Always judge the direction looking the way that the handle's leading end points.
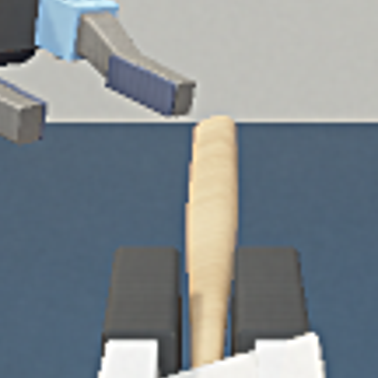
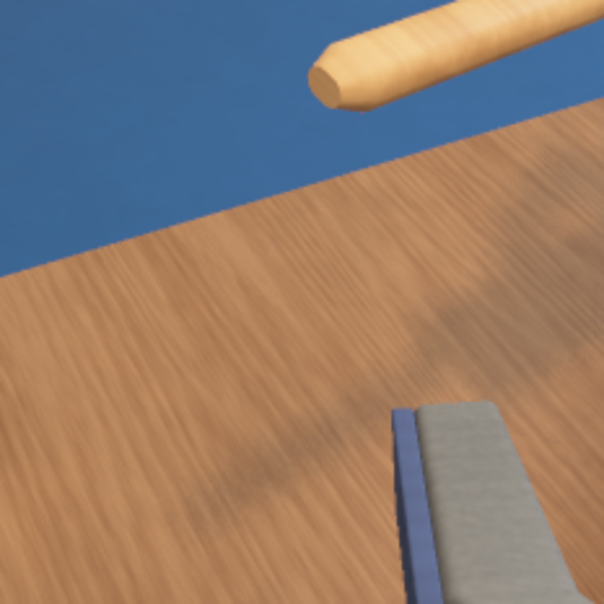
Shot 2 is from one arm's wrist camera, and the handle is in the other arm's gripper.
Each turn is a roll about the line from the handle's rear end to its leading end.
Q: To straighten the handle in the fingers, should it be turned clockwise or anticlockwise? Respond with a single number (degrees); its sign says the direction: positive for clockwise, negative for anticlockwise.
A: 19
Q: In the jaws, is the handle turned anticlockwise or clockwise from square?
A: Anticlockwise
